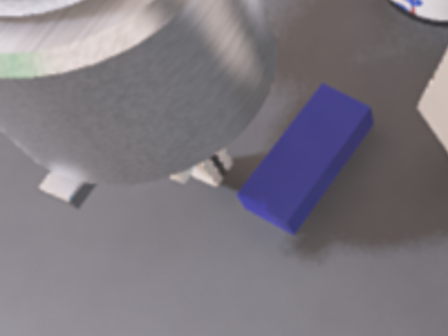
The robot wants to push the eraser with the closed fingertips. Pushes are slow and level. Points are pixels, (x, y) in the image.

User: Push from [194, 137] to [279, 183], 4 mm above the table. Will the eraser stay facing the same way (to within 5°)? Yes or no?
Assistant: No
